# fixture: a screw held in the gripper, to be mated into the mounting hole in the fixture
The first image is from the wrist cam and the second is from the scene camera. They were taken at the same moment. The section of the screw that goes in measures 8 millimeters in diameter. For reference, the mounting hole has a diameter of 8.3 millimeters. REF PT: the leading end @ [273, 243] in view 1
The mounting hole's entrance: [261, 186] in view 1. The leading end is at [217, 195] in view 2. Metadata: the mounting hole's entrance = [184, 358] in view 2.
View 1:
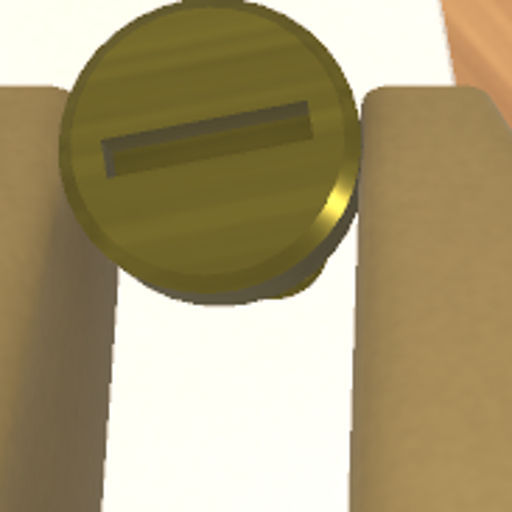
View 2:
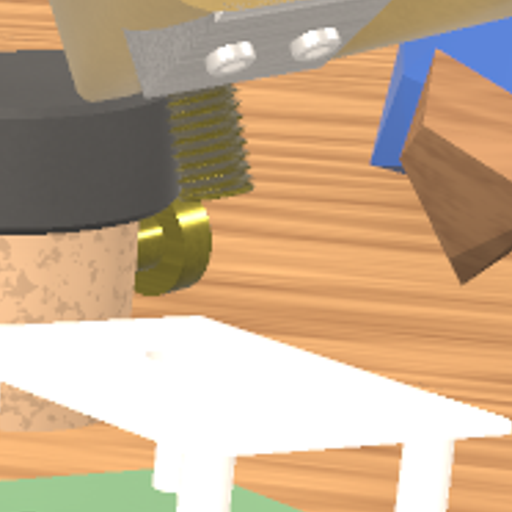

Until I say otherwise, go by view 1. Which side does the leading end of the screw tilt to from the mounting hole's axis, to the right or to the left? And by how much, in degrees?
Right, 11°

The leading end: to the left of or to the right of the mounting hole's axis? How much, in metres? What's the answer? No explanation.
Left, 0.001 m

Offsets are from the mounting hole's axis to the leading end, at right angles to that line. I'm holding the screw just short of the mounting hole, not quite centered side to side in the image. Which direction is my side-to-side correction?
Rightward.

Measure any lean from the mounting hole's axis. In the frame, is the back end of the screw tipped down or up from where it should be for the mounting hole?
up

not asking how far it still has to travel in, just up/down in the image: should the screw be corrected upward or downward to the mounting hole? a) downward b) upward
b

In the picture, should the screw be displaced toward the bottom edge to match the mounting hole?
No

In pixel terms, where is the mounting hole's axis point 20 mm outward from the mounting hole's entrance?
[288, 175]

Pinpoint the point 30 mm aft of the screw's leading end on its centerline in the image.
[210, 144]

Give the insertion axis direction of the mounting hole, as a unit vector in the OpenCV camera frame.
[-0.18, 0.03, 0.98]

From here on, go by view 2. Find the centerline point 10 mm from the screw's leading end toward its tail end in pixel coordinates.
[202, 96]

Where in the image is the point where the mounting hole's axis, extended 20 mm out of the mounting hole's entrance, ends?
[204, 165]

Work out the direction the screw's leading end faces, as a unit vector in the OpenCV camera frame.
[0.17, 0.97, 0.15]

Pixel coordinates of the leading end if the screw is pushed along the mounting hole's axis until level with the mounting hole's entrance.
[198, 368]

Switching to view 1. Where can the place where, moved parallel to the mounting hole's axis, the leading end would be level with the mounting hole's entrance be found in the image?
[252, 244]

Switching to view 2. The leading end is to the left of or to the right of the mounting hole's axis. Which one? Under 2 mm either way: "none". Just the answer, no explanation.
none

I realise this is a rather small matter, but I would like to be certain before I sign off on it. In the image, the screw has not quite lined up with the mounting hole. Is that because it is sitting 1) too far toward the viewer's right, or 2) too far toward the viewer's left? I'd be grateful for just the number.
1

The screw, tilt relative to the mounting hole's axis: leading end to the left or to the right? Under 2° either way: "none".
Right

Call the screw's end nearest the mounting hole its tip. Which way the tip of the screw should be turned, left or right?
It should be turned to the left.
